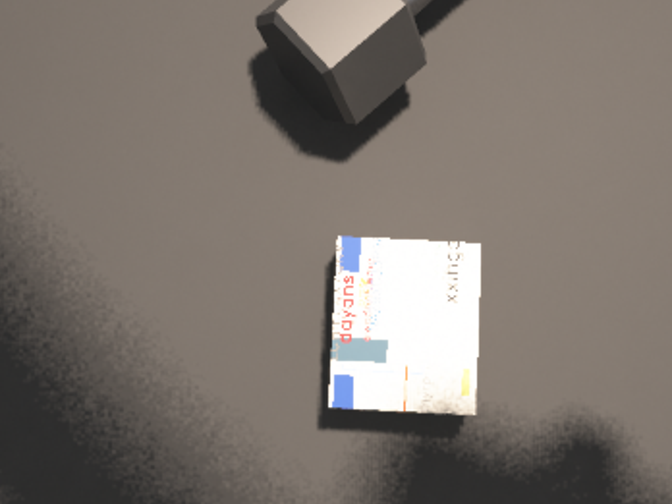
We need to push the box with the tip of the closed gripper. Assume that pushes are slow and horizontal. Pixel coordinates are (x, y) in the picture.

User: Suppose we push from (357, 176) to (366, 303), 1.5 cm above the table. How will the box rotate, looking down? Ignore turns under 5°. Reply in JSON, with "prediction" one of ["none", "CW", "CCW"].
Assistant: {"prediction": "CCW"}

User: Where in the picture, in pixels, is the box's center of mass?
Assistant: (403, 327)

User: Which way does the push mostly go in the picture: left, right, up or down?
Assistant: down
